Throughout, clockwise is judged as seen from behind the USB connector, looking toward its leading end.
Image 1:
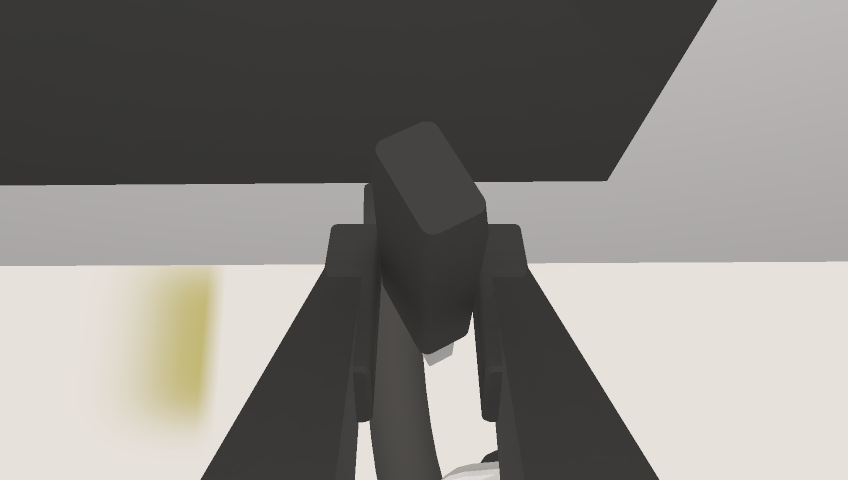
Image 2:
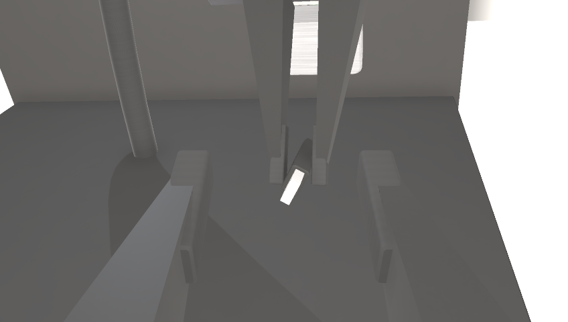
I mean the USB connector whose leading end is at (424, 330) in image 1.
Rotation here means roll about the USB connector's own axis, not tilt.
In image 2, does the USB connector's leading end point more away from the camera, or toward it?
toward
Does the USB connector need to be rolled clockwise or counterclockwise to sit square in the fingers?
clockwise
